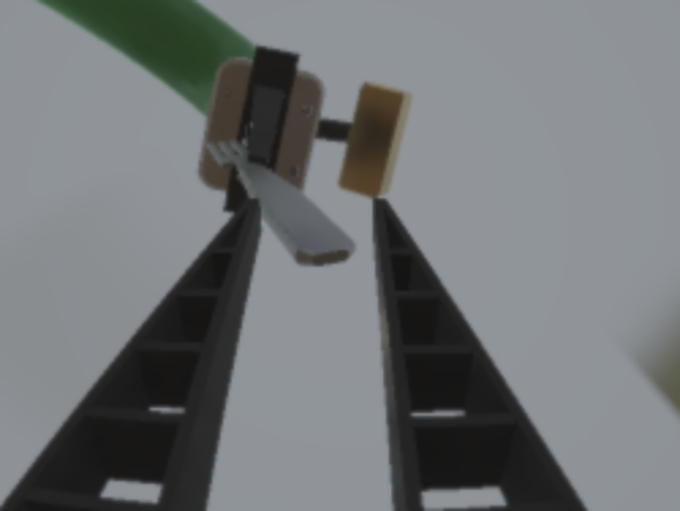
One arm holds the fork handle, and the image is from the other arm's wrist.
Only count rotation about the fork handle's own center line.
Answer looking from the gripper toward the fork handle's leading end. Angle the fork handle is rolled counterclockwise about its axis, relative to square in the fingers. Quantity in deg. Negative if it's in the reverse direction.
-15.7

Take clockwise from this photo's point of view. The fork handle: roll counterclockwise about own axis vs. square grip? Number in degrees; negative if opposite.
15.7

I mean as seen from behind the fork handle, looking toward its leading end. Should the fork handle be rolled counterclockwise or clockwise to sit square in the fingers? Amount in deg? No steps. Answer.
15.7° counterclockwise
